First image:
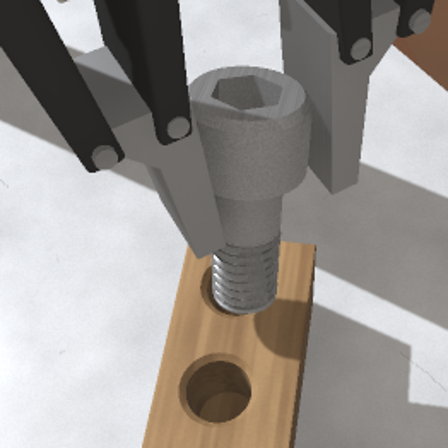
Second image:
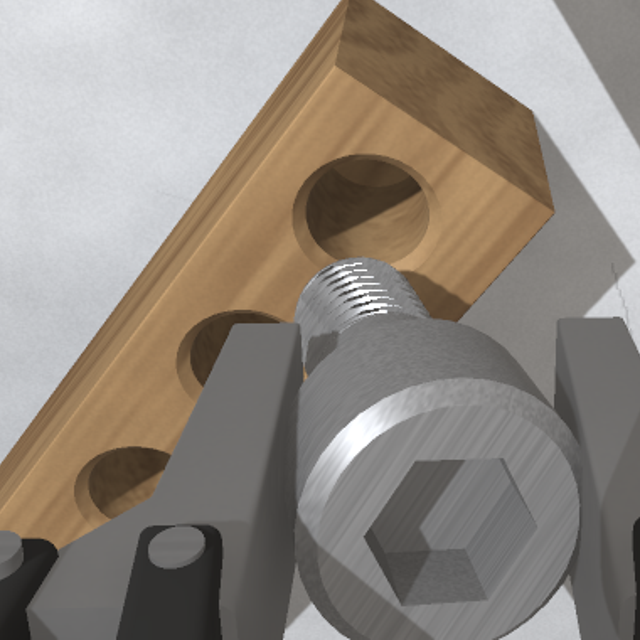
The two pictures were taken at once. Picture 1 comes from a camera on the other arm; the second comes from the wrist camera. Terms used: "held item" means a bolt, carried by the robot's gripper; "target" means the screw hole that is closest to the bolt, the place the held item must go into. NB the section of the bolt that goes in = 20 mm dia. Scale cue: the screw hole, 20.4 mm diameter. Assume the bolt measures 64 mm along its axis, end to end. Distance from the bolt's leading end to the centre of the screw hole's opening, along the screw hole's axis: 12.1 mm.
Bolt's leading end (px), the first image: [244, 293]
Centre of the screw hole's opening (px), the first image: [237, 285]
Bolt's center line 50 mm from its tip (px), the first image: [246, 145]
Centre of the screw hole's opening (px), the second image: [367, 220]
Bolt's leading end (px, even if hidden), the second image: [355, 314]
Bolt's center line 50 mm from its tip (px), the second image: [423, 466]
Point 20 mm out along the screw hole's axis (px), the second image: [360, 288]
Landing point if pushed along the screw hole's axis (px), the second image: [360, 273]
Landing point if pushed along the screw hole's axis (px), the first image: [247, 311]
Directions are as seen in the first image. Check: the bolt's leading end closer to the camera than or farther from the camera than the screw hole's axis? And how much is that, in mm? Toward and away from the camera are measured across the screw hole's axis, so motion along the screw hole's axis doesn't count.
Closer, 9.9 mm
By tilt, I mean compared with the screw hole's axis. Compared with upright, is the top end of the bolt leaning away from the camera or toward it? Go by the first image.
away
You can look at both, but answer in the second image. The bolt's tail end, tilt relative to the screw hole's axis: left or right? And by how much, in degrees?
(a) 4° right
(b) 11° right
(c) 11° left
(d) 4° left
b
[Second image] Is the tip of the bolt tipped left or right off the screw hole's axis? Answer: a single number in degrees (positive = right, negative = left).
-11
